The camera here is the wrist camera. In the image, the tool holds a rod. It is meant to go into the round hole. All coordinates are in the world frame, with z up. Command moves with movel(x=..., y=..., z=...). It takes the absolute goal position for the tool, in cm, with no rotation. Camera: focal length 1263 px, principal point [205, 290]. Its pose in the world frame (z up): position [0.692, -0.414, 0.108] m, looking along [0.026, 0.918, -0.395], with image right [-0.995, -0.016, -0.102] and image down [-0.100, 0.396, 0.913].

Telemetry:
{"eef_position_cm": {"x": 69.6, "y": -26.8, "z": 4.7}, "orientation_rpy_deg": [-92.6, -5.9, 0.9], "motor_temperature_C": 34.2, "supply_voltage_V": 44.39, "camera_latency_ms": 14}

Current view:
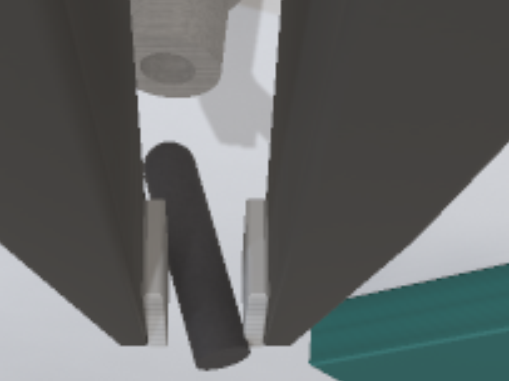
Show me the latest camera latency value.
14 ms
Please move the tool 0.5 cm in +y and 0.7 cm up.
movel(x=69.6, y=-26.3, z=5.4)
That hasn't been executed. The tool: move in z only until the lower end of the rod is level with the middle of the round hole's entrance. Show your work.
Now at {"x": 69.6, "y": -26.8, "z": 4.7}
Move by {"x": 0.0, "y": 0.0, "z": -0.9}
x: 69.6 + 0.0 = 69.6
y: -26.8 + 0.0 = -26.8
z: 4.7 - 0.9 = 3.8
Final answer: movel(x=69.6, y=-26.8, z=3.8)
